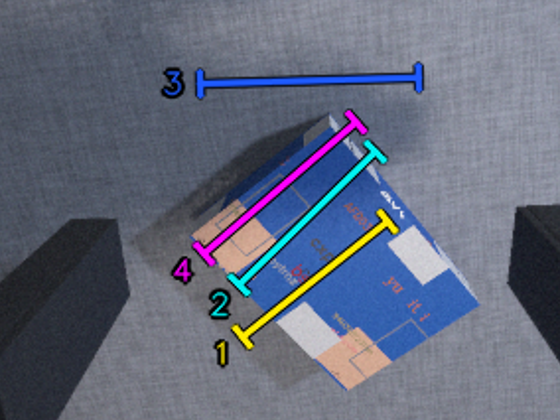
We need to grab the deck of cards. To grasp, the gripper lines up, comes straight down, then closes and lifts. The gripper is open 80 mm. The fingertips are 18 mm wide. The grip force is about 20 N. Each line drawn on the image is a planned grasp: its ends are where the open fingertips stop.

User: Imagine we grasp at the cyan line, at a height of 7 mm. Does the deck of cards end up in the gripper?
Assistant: Yes
